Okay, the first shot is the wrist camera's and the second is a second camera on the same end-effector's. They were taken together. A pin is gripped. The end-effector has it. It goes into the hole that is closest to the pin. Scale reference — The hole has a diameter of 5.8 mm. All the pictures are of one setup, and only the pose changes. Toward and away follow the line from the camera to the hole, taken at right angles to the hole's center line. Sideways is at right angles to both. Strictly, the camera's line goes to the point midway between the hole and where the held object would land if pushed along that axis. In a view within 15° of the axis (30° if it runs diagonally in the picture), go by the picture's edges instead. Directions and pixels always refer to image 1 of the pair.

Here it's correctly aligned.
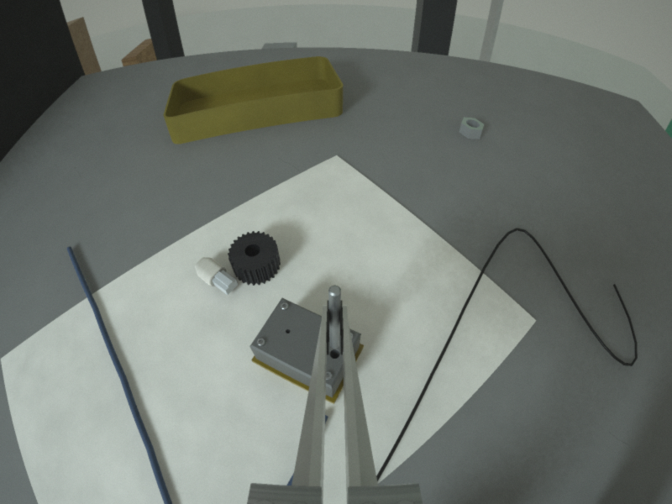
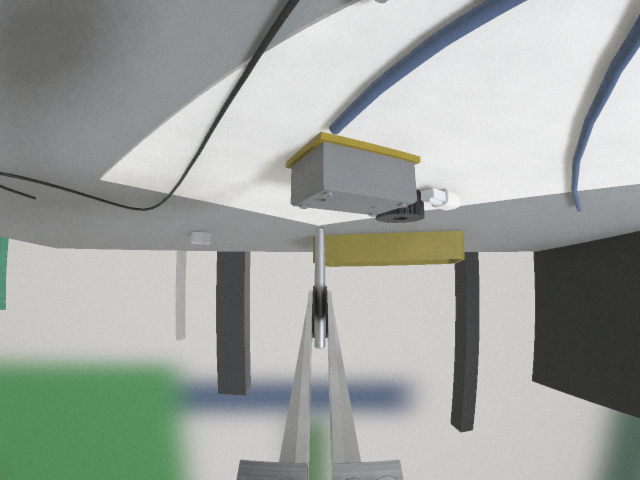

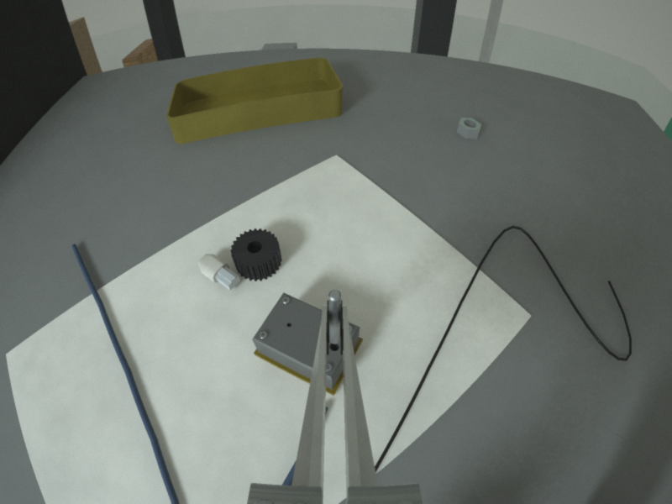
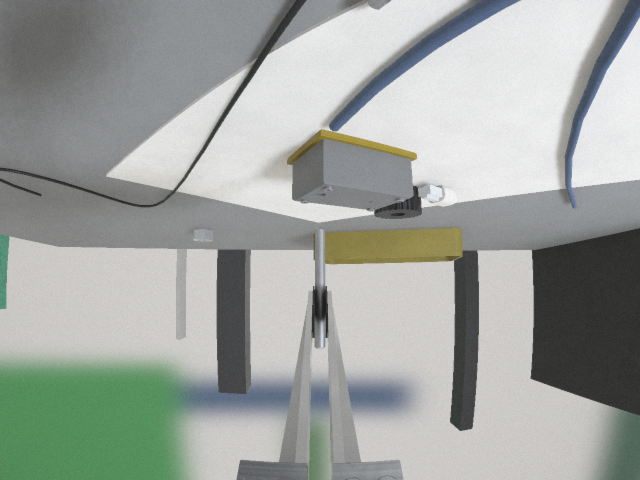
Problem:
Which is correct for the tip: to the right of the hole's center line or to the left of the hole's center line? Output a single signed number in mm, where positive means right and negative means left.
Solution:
0
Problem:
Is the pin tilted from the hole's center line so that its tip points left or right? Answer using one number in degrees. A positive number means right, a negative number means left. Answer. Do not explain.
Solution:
0

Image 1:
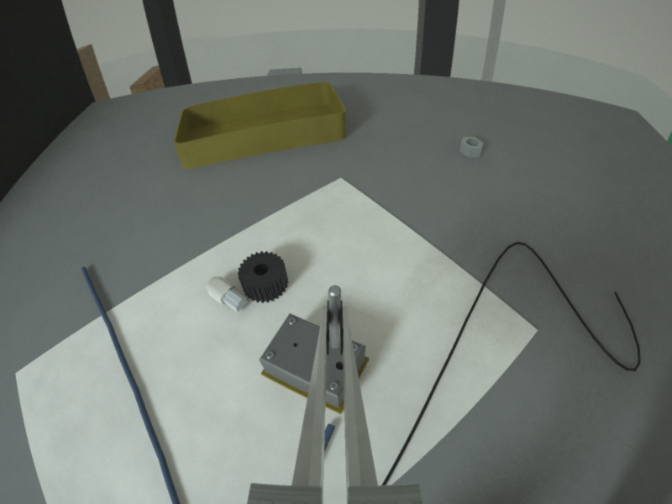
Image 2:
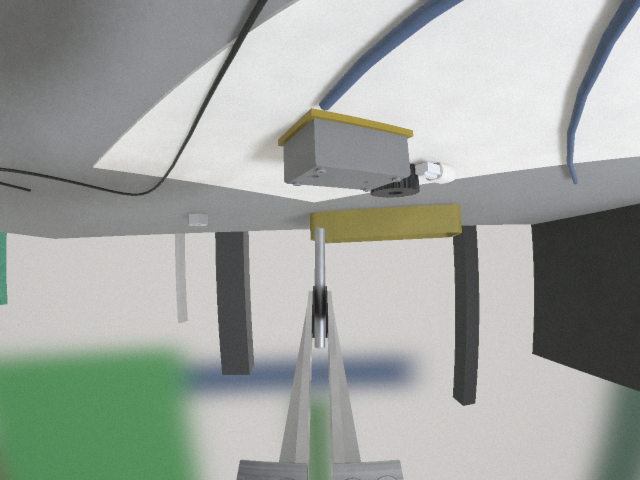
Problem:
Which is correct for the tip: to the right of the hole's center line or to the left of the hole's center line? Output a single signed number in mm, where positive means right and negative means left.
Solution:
-3
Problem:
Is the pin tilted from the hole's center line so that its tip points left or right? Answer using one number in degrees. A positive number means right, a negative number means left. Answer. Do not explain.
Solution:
-2

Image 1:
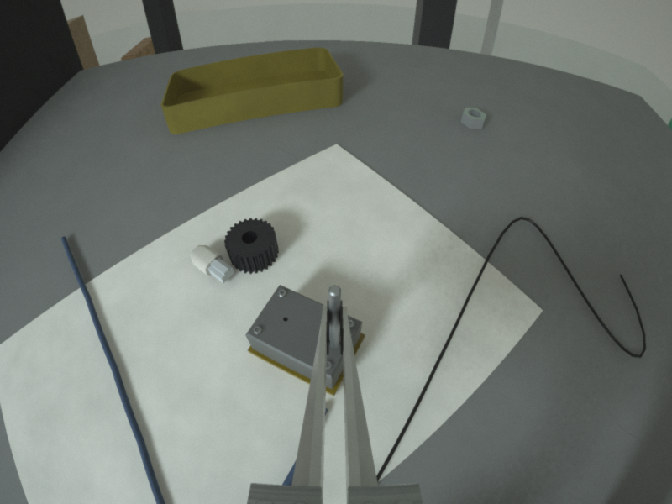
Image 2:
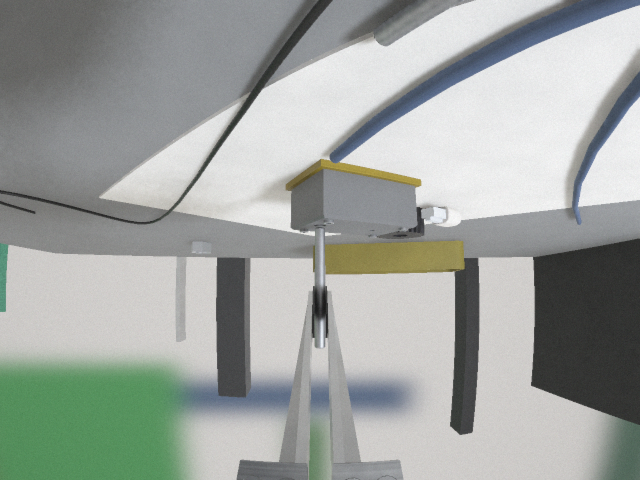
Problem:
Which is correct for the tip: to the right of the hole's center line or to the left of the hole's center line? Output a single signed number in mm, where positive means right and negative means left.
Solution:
0
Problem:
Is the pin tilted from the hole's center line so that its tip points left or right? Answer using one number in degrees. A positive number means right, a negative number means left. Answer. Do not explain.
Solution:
0

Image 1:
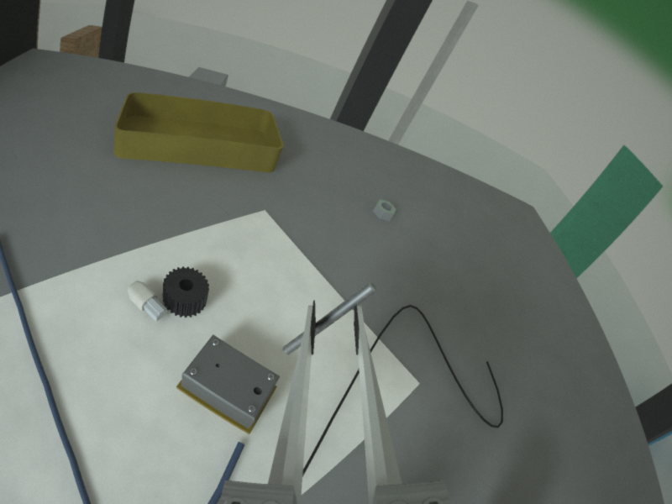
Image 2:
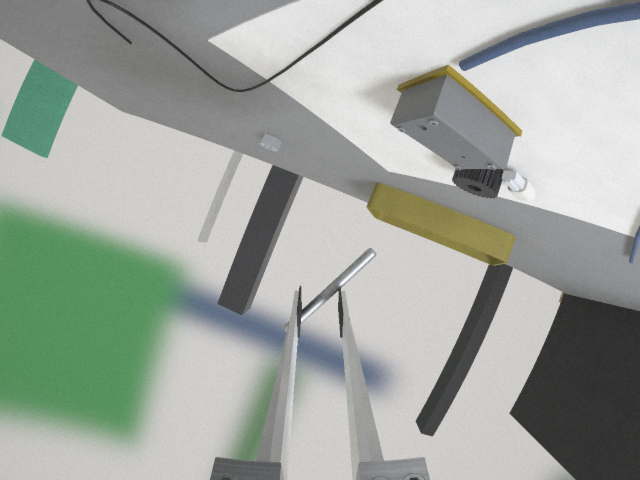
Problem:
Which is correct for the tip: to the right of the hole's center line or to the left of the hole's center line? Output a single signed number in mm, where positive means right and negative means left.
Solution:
+2
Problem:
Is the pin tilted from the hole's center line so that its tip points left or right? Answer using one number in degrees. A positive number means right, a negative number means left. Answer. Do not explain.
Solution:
-18
